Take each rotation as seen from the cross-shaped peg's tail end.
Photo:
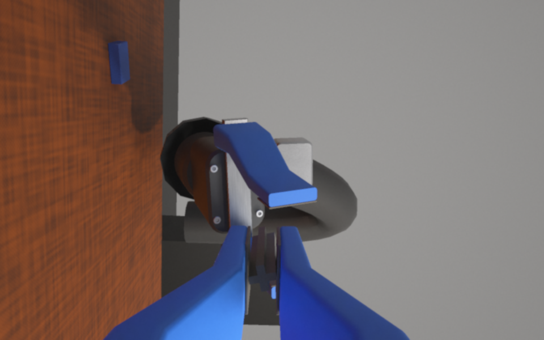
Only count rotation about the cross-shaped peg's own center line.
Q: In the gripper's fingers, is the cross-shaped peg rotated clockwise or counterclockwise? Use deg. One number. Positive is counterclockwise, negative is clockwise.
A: 12
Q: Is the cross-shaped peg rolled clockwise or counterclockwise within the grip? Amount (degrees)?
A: 12° counterclockwise
